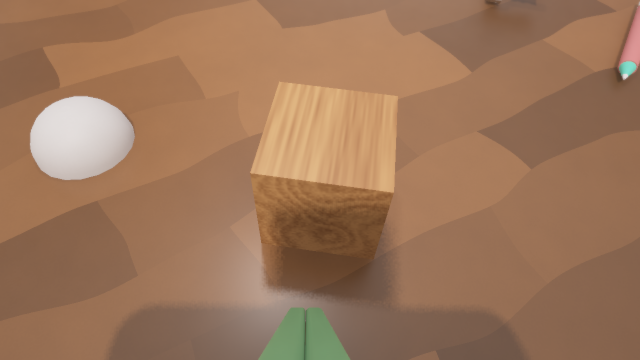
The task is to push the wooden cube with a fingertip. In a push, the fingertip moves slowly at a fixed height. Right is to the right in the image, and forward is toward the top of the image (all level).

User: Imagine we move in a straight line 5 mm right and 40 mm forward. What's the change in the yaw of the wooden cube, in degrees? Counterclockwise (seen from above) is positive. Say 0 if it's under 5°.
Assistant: 0

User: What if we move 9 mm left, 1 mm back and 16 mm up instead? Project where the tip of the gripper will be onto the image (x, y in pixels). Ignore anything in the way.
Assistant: (280, 303)

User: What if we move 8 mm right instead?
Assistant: (327, 316)

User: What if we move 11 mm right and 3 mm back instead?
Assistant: (334, 323)

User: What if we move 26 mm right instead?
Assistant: (370, 317)
